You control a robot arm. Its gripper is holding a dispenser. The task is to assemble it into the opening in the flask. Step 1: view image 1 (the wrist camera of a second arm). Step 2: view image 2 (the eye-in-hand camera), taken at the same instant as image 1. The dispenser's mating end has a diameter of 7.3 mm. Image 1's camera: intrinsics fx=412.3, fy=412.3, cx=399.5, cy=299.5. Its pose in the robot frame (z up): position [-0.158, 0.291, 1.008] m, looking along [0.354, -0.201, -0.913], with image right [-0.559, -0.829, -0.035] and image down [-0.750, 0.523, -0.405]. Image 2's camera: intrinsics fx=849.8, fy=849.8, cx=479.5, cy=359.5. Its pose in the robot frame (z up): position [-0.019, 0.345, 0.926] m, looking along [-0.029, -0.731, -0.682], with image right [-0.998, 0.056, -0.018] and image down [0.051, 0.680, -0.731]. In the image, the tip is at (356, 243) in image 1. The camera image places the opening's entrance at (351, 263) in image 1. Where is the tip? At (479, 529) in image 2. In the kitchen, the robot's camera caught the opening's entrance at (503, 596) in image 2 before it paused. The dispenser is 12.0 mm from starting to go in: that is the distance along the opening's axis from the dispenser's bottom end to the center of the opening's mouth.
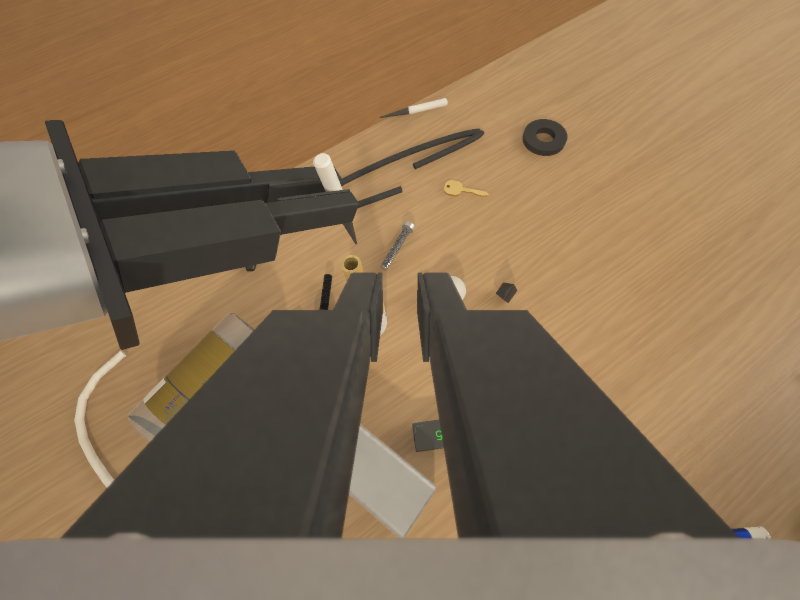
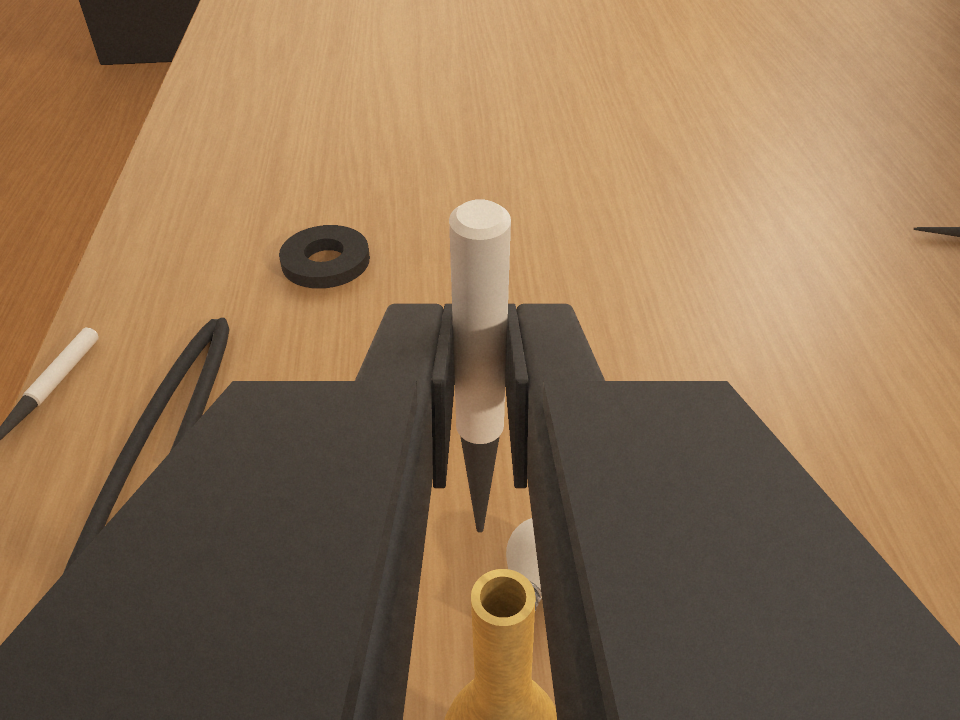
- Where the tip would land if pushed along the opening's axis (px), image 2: (480, 563)
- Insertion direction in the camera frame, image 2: [0.02, 0.73, 0.68]
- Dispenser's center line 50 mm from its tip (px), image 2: (479, 366)
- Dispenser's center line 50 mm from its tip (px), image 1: (337, 197)
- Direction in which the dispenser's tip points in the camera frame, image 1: [0.10, 0.35, 0.93]
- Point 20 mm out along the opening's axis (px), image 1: (346, 247)
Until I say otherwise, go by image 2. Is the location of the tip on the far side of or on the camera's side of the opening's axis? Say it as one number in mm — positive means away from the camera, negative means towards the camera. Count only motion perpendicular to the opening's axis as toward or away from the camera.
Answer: 8
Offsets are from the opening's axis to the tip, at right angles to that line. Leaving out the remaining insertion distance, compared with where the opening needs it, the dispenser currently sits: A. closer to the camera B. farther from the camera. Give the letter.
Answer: B
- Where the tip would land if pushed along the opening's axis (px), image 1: (358, 252)
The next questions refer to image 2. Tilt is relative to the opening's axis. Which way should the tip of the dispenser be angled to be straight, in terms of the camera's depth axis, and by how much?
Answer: Toward the camera, 5°
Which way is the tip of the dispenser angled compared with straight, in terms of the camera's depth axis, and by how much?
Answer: Away from the camera, 5°
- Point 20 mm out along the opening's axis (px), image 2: (503, 539)
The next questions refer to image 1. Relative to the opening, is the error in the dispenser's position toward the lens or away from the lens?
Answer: Away from the lens
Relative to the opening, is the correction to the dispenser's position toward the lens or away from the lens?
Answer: Toward the lens
